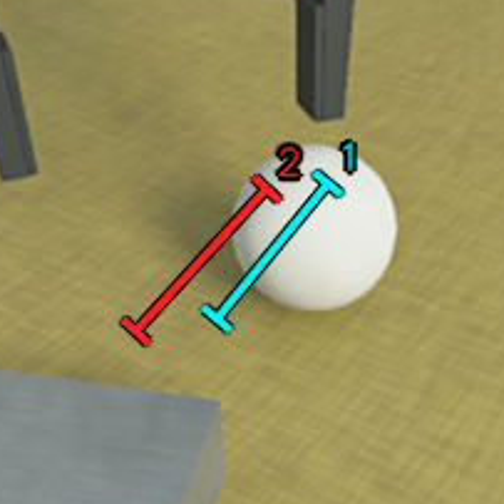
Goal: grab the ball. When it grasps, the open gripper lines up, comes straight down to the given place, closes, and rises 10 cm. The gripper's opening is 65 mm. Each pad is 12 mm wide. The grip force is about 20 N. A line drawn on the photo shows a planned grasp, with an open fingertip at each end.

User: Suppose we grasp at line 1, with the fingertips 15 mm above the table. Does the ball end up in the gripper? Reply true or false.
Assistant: true
